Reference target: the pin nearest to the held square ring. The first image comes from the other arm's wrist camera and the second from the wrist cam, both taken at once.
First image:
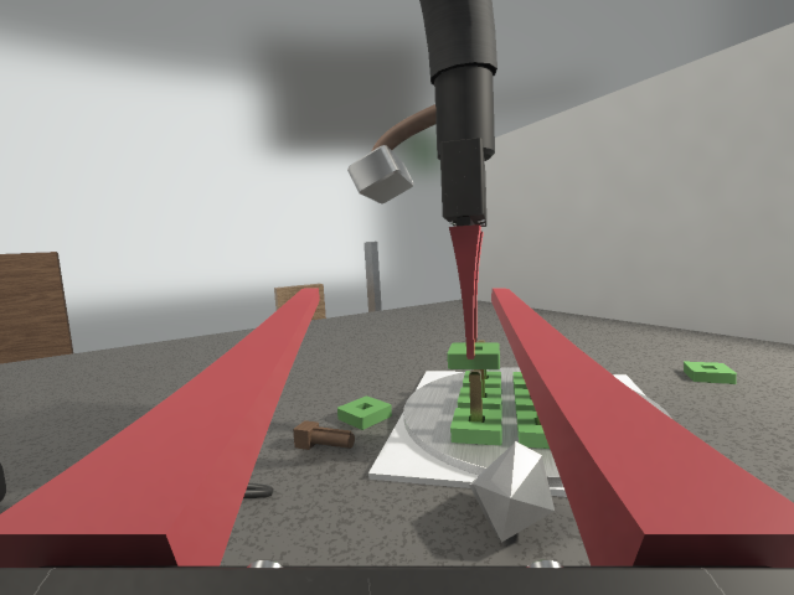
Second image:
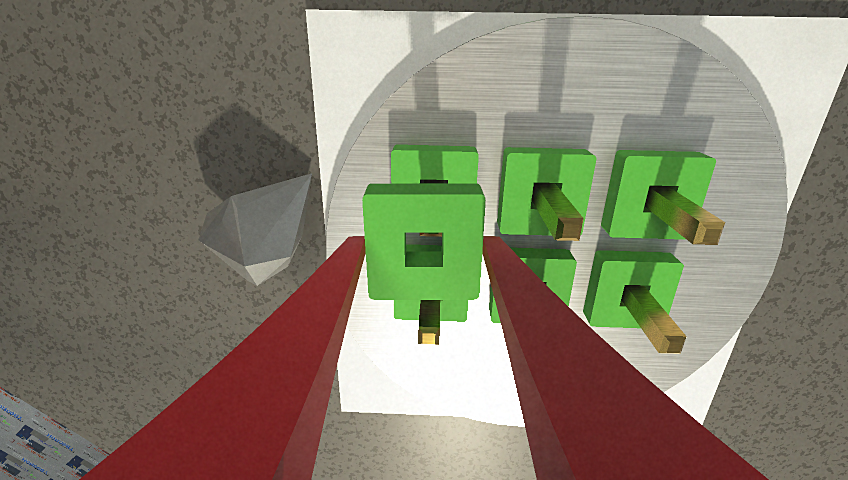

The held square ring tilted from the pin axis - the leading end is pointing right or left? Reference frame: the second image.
left
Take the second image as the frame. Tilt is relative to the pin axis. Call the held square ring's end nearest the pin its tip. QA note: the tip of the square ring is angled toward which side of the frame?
Left
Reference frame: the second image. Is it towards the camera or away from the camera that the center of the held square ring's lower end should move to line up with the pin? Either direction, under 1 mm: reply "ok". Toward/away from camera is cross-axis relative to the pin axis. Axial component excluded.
ok
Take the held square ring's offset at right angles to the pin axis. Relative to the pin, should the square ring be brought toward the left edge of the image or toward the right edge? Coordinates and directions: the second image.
It should be brought toward the right edge.
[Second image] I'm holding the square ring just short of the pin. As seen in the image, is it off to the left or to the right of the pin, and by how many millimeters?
To the left, 2.7 mm
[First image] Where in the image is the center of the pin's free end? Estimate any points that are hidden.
[475, 370]
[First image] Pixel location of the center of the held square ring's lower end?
[474, 362]
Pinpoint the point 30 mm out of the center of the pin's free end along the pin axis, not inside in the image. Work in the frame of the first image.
[473, 335]
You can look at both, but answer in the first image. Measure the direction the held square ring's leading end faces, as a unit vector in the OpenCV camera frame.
[0.05, 1.00, 0.08]
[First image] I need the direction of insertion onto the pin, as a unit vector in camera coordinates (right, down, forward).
[0.05, 0.99, 0.11]
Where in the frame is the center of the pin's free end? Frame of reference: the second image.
[431, 227]
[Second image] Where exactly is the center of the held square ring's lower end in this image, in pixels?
[423, 235]
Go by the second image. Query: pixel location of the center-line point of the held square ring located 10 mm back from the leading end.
[423, 247]
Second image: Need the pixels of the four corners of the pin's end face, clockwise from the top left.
[424, 220], [439, 220], [438, 234], [424, 233]
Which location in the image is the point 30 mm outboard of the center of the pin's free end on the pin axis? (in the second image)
[429, 263]
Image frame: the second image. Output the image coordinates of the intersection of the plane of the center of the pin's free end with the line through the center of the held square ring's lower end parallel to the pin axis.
[424, 227]
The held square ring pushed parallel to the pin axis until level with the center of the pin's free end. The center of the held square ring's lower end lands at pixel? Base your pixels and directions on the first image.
[475, 371]
